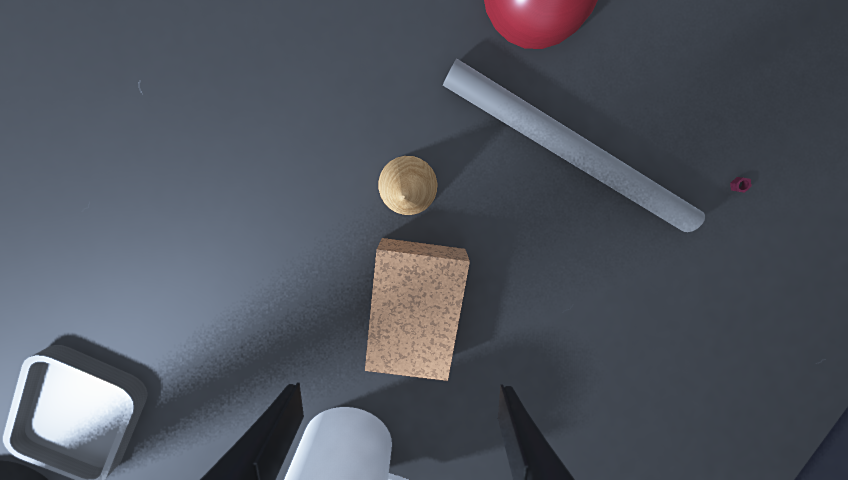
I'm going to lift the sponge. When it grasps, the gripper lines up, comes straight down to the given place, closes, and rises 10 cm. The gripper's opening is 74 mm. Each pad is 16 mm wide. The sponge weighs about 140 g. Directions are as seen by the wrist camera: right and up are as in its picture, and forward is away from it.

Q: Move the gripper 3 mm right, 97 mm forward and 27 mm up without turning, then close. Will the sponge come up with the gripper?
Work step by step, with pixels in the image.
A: Open fingertips: [360, 288] and [471, 289]
Their height above the table: 36 mm
Way in: clear.
Between the pads: nothing. They close 9 mm short of it.
Answer: No.

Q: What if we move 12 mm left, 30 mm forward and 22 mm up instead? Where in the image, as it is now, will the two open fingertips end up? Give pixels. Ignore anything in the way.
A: [299, 321] and [458, 323]

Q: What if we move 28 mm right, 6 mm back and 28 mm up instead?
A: [374, 330] and [582, 332]

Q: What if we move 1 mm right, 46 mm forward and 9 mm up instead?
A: [337, 339] and [481, 340]

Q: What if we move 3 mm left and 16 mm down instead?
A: [293, 442] and [490, 444]

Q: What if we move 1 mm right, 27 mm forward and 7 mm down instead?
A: [324, 385] and [486, 387]

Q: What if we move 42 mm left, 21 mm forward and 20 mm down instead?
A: [225, 421] and [393, 423]
